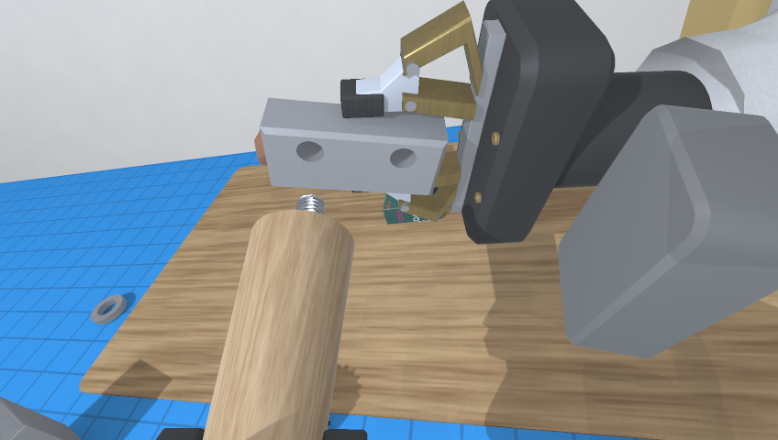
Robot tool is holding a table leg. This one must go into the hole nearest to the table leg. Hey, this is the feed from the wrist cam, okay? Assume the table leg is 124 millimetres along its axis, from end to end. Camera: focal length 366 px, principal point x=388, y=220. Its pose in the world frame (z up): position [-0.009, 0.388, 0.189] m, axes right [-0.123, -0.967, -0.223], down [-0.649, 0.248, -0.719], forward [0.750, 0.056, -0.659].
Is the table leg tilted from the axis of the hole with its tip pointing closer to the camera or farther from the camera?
farther
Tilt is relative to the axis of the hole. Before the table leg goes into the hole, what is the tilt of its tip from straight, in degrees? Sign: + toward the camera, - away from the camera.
-2°
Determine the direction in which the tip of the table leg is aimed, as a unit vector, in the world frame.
[0.98, -0.16, 0.13]
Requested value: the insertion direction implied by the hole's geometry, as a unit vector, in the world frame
[0.97, -0.14, 0.18]
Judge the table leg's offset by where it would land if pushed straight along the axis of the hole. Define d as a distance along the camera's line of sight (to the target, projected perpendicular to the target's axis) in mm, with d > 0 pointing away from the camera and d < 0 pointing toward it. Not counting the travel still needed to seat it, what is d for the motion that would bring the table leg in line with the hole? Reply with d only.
-1.9
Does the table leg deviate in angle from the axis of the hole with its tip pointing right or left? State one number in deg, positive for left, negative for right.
-2
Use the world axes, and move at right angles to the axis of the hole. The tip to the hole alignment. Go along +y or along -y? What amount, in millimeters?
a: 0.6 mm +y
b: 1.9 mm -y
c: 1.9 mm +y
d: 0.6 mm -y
c
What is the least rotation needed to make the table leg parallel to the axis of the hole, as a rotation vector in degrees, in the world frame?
[-1, -2, 1]
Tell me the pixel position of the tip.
x=311, y=203
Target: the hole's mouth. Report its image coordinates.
x=310, y=151
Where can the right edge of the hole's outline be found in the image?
x=323, y=154
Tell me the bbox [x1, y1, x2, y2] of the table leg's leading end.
[297, 193, 324, 211]
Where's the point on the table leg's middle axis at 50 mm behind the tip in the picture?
x=285, y=339
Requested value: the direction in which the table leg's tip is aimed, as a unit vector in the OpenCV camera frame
[0.01, -0.77, 0.64]
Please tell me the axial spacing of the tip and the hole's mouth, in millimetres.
24.1 mm
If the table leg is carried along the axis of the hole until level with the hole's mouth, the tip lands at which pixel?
x=317, y=156
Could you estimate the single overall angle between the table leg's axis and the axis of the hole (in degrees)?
3°
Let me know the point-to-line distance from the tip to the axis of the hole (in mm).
3.6 mm
